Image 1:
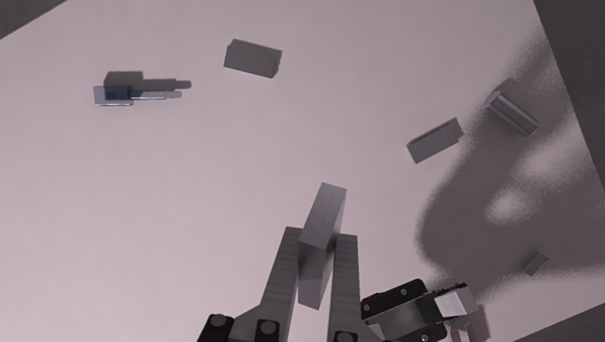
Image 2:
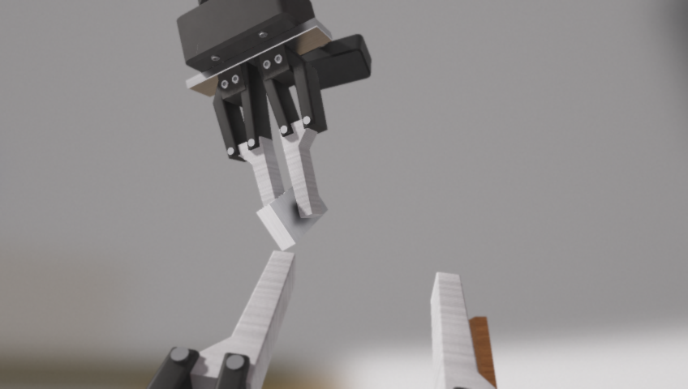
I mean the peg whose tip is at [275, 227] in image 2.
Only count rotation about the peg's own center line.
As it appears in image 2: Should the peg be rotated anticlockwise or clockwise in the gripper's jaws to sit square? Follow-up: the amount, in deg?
11.6 degrees clockwise

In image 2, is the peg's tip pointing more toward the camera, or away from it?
Toward
